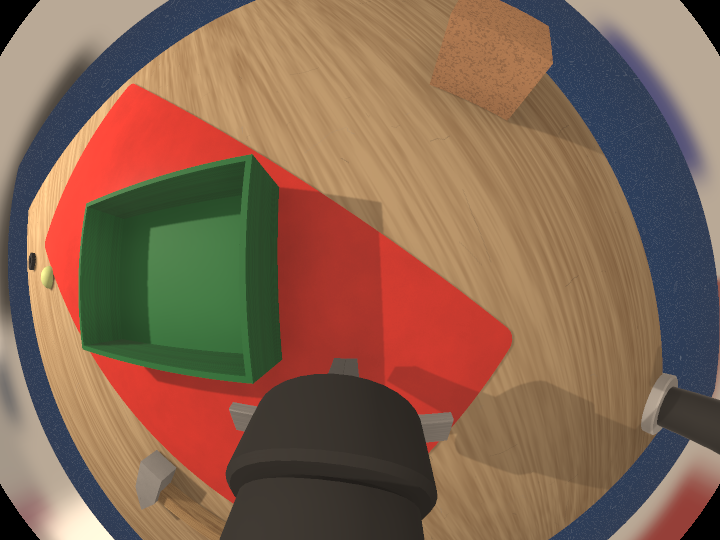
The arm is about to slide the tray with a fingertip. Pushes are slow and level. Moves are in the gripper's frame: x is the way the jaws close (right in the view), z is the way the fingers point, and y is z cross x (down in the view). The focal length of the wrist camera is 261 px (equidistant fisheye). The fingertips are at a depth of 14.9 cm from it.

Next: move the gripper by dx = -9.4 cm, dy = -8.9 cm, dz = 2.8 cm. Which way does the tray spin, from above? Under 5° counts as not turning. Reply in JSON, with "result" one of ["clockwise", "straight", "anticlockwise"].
{"result": "anticlockwise"}

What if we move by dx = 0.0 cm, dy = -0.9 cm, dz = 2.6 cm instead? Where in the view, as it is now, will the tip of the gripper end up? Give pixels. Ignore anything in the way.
[348, 333]
